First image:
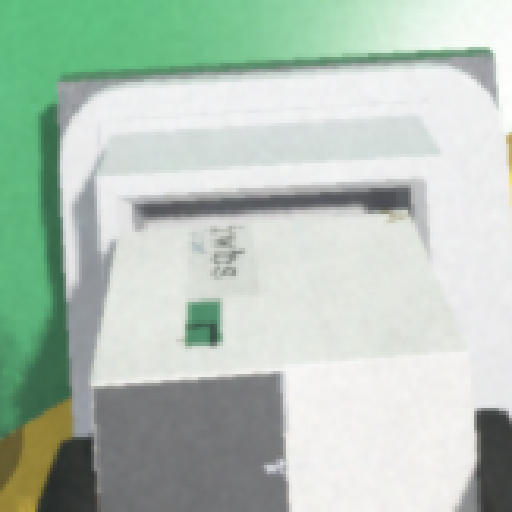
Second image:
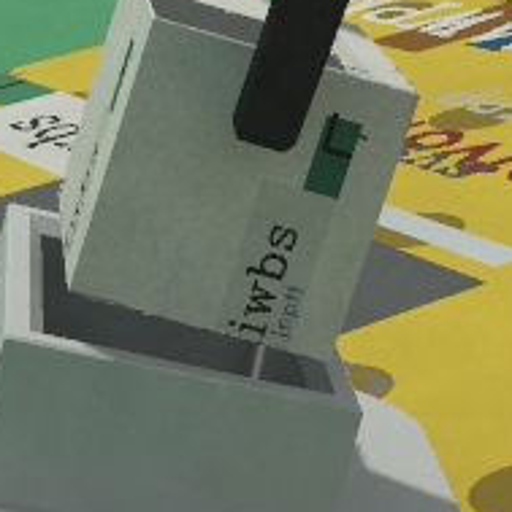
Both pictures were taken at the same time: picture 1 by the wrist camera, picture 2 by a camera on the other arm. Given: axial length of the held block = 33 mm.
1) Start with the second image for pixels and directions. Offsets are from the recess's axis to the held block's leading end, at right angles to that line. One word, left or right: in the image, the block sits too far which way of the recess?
right
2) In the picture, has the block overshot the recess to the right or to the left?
It has overshot to the right.
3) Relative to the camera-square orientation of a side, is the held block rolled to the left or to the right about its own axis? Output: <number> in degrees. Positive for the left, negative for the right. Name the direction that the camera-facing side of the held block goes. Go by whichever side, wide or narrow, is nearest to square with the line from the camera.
-10
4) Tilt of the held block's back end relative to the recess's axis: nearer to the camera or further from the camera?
Further
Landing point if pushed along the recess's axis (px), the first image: (270, 316)
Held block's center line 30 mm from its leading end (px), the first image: (288, 488)
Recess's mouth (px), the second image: (171, 297)
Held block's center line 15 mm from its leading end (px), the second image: (220, 162)
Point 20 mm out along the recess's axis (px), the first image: (286, 394)
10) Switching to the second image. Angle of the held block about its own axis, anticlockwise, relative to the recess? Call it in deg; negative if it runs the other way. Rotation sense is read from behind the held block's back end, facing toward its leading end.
0
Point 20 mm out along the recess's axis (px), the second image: (211, 147)
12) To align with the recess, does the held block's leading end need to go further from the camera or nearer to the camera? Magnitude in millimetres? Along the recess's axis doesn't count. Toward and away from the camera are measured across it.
Further, 1 mm
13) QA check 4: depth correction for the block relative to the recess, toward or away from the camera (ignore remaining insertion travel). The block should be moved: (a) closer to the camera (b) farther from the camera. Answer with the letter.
b
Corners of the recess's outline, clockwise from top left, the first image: (130, 209), (413, 191), (429, 415), (143, 433)
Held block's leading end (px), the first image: (271, 330)
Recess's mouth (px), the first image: (278, 311)
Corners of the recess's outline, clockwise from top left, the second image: (44, 220), (276, 270), (317, 385), (47, 328)
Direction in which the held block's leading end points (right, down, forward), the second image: [-0.30, 0.94, 0.19]
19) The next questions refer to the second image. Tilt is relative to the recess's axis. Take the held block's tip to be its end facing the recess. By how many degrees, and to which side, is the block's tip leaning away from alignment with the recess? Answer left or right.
3 degrees, left
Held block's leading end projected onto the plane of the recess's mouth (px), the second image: (176, 301)
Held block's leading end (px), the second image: (184, 274)
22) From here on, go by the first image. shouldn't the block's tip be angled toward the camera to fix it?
no
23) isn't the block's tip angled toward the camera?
yes
